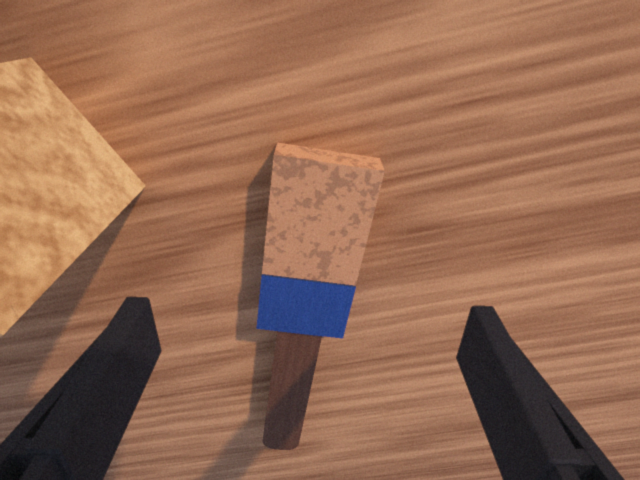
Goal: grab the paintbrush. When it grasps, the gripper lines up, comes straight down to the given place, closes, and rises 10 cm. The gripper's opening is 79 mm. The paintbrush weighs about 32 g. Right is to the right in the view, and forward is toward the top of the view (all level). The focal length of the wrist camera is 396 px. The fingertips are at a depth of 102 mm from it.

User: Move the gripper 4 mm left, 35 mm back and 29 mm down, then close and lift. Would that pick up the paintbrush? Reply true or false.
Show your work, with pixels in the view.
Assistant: Open fingertips: (193, 341) and (409, 347)
Their height above the table: 24 mm
Way in: clear.
Between the pads: nothing. They close 11 mm short of it.
Answer: false

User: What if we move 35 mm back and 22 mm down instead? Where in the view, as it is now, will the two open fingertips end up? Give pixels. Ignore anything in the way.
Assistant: (200, 355) and (424, 361)
